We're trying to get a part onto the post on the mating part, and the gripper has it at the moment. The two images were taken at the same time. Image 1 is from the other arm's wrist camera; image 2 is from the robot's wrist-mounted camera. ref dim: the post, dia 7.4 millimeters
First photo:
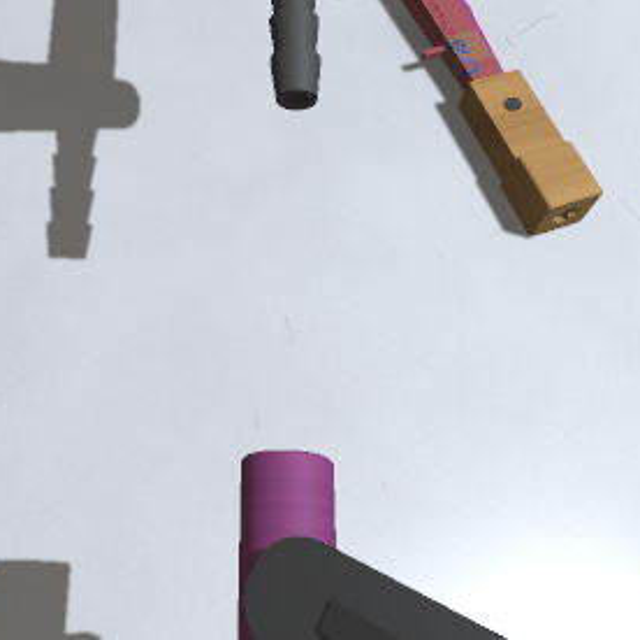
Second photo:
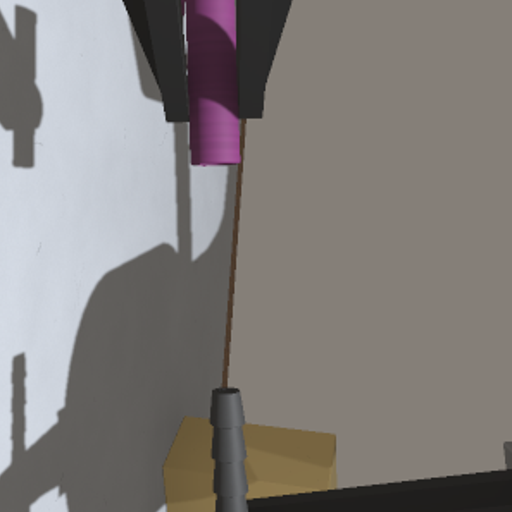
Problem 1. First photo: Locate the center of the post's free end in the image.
[296, 100]
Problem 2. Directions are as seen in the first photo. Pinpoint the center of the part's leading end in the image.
[287, 460]
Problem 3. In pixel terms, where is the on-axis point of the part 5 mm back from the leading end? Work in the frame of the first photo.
[287, 508]
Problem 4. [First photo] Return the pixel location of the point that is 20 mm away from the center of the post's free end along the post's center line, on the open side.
[300, 234]
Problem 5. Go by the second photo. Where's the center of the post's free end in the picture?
[225, 390]
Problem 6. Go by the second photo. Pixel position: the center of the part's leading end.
[215, 164]
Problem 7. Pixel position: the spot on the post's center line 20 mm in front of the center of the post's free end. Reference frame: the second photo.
[221, 293]
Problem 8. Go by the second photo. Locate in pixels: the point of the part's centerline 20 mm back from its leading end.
[212, 71]
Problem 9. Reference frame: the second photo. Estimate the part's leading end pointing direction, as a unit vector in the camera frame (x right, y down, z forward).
[0.03, 1.00, -0.05]
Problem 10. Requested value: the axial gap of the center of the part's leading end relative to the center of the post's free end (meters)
0.0471 m
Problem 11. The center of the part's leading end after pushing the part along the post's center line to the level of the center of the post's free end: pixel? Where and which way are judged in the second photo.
[225, 387]
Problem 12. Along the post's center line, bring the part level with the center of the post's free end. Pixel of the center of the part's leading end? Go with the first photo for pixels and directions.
[279, 101]
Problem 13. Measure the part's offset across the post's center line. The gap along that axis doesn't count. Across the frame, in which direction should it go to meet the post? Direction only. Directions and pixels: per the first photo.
right
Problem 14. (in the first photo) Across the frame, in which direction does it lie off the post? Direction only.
left
